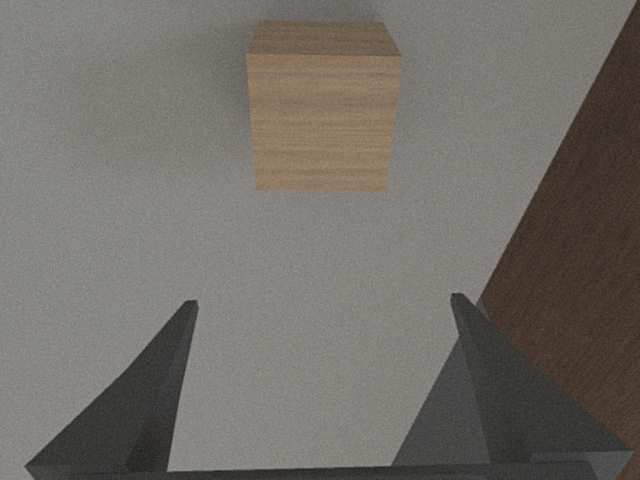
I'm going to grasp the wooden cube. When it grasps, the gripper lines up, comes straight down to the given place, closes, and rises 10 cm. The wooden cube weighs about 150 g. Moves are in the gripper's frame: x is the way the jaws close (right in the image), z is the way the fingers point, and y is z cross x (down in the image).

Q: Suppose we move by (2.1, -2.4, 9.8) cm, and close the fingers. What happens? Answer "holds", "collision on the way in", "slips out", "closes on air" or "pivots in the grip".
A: collision on the way in
